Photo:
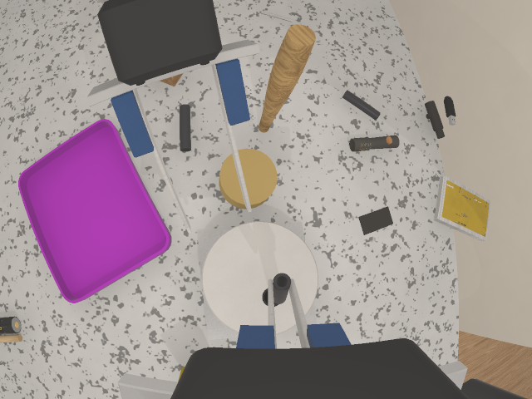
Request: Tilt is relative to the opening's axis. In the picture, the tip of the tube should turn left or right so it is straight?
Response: left

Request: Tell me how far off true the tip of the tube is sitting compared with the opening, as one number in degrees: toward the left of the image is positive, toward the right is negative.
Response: -8°

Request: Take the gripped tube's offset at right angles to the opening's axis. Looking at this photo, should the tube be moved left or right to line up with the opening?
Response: It should be moved left.

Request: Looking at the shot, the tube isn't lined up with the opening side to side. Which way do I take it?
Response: Left

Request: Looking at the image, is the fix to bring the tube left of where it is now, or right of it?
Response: The fix is to bring it left.

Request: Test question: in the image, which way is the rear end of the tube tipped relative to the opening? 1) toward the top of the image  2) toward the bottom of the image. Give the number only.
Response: 1

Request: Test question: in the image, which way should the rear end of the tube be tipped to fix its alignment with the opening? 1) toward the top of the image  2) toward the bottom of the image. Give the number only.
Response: 2
